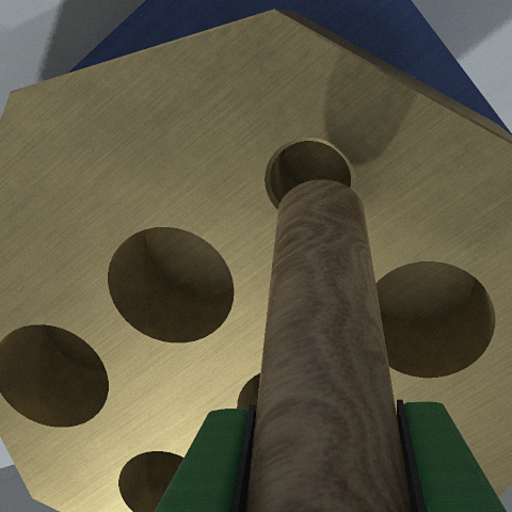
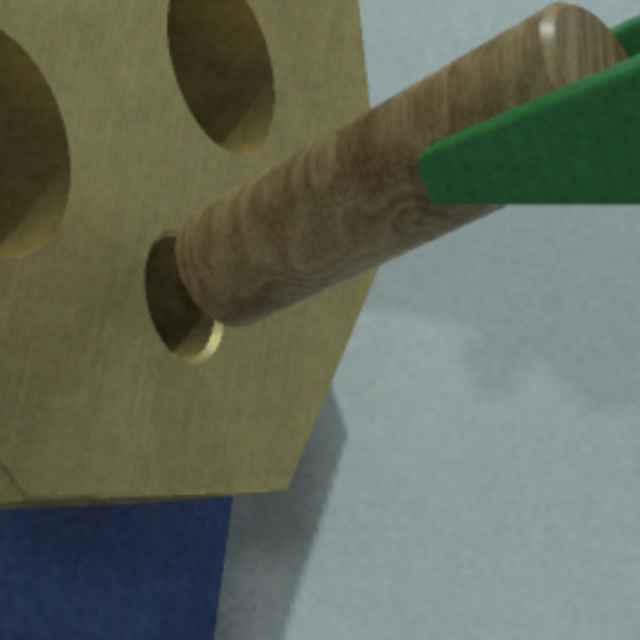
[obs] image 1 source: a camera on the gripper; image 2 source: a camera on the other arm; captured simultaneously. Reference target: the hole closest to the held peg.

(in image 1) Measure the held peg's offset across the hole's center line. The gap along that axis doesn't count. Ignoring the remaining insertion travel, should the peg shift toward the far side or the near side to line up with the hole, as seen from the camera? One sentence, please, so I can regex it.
It should shift toward the near side.
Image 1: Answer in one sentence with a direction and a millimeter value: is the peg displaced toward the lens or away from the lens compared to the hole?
It is displaced 3.1 mm away from the lens.
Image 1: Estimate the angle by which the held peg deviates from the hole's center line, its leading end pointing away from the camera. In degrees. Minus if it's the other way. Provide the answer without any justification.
-12
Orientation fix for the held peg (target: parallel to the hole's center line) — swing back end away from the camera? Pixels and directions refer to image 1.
No
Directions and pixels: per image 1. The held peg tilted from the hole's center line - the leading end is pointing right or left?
Left
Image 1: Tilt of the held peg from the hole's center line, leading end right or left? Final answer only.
Left
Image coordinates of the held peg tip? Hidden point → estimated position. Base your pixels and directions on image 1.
(321, 213)
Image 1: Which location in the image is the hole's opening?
(309, 181)
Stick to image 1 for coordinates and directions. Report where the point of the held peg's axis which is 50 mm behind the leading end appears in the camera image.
(326, 423)
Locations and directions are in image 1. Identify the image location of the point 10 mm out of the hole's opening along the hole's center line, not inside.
(305, 195)
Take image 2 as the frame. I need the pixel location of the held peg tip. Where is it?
(218, 270)
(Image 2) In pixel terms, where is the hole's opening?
(186, 295)
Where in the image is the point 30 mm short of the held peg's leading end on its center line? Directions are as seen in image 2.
(360, 196)
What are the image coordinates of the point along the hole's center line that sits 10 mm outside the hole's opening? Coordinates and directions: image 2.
(235, 285)
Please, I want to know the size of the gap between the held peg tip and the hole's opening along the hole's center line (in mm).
10.3 mm
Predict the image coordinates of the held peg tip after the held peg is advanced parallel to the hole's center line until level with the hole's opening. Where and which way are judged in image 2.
(167, 282)
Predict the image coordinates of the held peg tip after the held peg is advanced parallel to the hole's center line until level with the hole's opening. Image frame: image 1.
(324, 197)
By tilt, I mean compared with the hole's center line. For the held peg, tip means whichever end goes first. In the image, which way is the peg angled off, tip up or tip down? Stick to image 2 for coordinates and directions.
Tip down
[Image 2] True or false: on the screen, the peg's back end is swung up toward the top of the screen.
True
